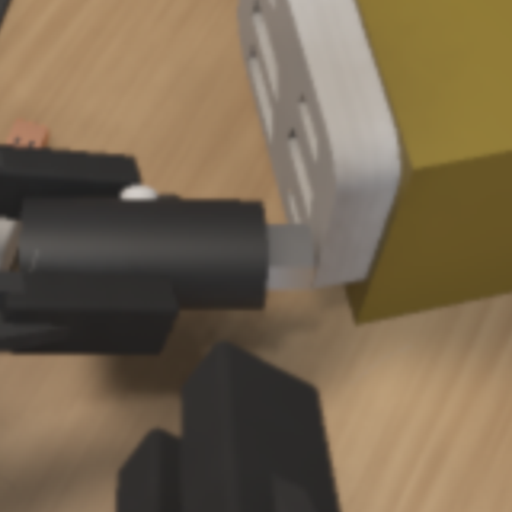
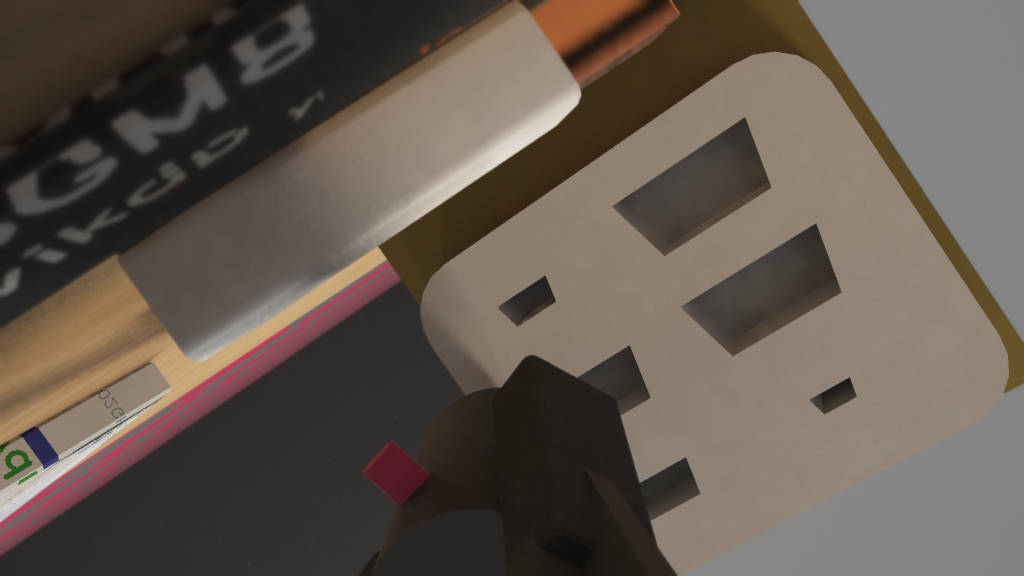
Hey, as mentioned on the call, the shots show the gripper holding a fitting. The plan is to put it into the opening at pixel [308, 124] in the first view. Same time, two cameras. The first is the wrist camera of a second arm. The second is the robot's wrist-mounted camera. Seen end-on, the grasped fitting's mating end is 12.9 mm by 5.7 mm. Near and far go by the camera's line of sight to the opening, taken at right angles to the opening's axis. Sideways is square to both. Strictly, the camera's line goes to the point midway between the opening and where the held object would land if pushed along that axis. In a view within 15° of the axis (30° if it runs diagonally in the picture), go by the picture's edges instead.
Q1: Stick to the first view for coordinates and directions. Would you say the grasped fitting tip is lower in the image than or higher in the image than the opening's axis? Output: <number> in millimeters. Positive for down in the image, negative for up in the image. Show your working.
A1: Tip at (310, 254), opening at (308, 124)
Gap along the axis ≈ 1.8 mm
Pushed straight in, it lands at (319, 252)
Its miss has a component of 127.6 px down in the image
Scale that way ≈ 5.22 px/mm
Offset = 127.6 / 5.22 = 24.4 mm
So: 24.4

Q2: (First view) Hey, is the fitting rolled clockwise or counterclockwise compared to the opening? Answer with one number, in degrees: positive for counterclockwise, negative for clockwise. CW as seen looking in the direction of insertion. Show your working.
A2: Across its tip, its midline runs from (308, 230) to (313, 279)
Matched to the opening, that would run from (309, 227) to (312, 282)
So it's rolled about 12° counterclockwise
So: 12

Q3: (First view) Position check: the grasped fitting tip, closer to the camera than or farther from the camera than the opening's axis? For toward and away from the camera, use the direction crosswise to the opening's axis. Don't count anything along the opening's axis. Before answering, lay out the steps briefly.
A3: The first view: tip at (310, 254), opening at (308, 124)
The second view: tip at (492, 435), opening at (660, 493)
Let g be the gap along the axis, d the offset away from the first view's camera, and s the offset downward in the first view
s ≈ 24.5 mm
In the first view it looks 4.0 mm out along the axis: 0.98 g + 0.2 d - 0.01 s = 4.0
In the second view it looks -2.3 mm out along the axis: 0.42 g - 0.85 d + 0.32 s = -2.3
Solving: g = 1.7 mm, d = 12.8 mm
So: Farther

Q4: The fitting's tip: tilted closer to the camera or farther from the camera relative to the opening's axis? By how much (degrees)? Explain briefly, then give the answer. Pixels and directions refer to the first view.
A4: If it were straight, the fitting would be seen about 80° from end-on
It's seen about 80° from end-on
Its back end leans 80 - 80 = 0°
So: 0°
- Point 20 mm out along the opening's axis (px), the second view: (647, 553)
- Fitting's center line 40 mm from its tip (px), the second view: (472, 541)
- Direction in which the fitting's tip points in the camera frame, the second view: [0.04, -0.17, 0.98]
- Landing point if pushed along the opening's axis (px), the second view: (495, 431)
